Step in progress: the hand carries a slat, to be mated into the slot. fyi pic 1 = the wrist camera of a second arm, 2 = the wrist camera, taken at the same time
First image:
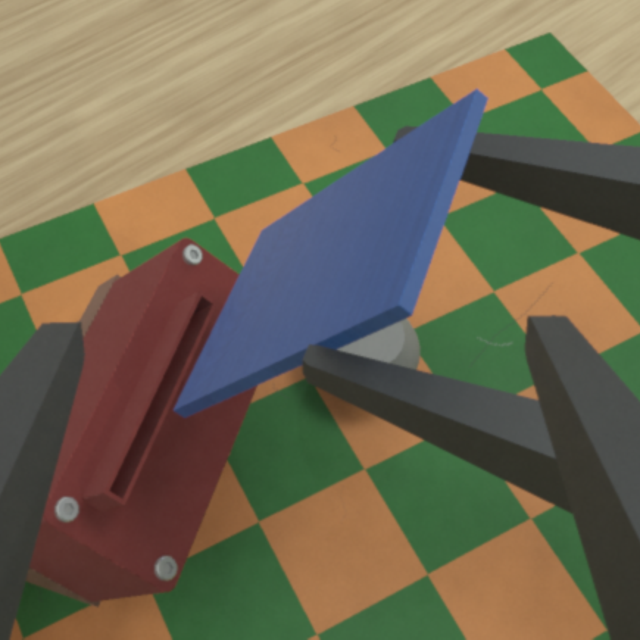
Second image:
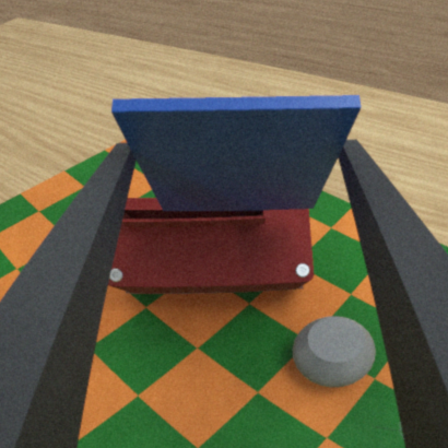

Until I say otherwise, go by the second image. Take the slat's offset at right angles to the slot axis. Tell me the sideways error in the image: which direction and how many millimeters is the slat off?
Right, 21 mm

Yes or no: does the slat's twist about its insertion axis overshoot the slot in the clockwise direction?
Yes

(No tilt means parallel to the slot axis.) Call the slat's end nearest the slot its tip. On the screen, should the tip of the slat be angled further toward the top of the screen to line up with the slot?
Yes

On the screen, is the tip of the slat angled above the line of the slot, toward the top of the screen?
No
